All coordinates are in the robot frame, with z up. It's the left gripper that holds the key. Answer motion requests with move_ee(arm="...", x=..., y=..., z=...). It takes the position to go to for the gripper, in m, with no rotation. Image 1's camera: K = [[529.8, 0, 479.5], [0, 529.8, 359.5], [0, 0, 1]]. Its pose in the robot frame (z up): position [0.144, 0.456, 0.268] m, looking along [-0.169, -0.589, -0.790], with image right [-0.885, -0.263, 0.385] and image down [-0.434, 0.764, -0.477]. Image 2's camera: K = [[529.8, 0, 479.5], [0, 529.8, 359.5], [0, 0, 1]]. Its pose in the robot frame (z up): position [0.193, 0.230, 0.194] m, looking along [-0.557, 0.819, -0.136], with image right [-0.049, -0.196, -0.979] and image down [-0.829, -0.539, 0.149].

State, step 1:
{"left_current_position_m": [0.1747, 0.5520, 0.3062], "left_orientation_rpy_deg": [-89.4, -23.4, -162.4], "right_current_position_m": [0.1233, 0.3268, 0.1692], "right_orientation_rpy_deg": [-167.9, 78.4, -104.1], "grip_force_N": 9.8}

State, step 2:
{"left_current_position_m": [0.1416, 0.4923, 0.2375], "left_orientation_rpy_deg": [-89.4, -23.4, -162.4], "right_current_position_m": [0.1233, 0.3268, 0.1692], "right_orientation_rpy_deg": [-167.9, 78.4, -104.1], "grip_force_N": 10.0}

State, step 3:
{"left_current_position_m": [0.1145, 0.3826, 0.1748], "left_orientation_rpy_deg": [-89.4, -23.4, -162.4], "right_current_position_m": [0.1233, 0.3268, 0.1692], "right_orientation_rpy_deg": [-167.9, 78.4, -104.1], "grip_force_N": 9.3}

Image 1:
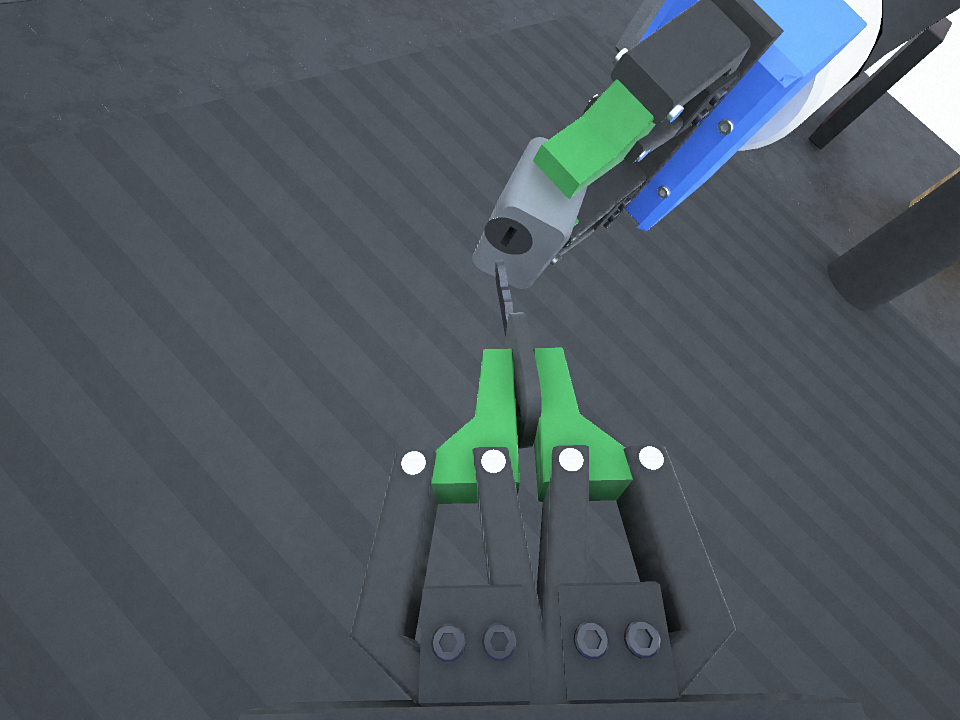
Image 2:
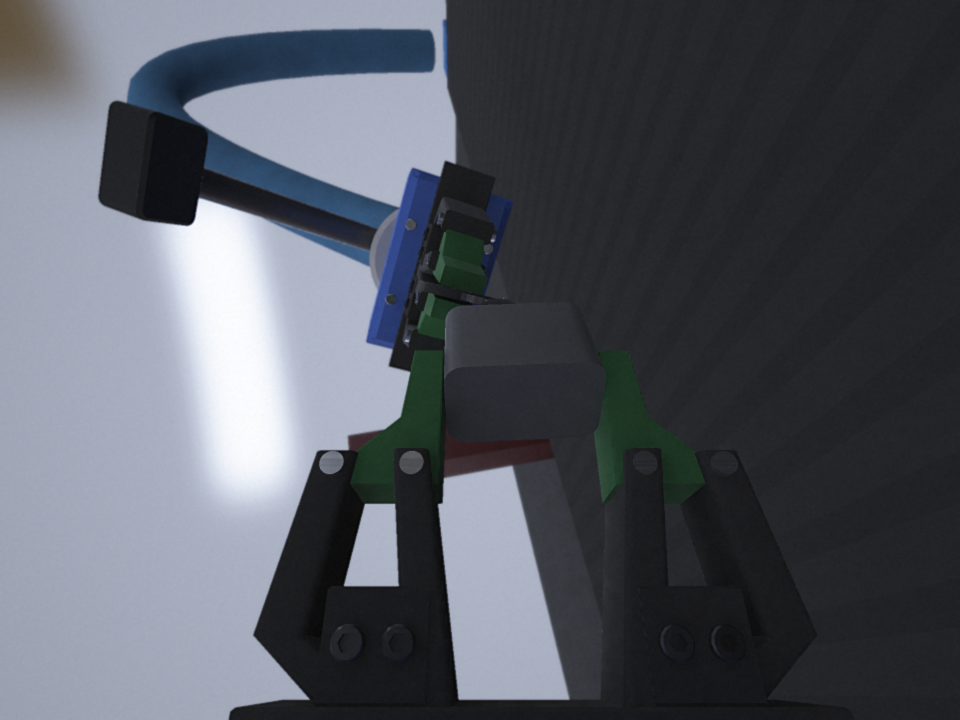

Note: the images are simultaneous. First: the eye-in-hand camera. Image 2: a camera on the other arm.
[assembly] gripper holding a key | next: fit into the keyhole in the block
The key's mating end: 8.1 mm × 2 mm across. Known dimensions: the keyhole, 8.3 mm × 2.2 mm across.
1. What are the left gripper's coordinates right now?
[0.1145, 0.3826, 0.1748]
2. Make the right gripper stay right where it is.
move_ee(arm="right", x=0.1233, y=0.3268, z=0.1692)
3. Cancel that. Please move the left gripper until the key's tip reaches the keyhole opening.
move_ee(arm="left", x=0.1145, y=0.3711, z=0.1744)
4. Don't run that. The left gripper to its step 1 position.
move_ee(arm="left", x=0.1747, y=0.5520, z=0.3062)
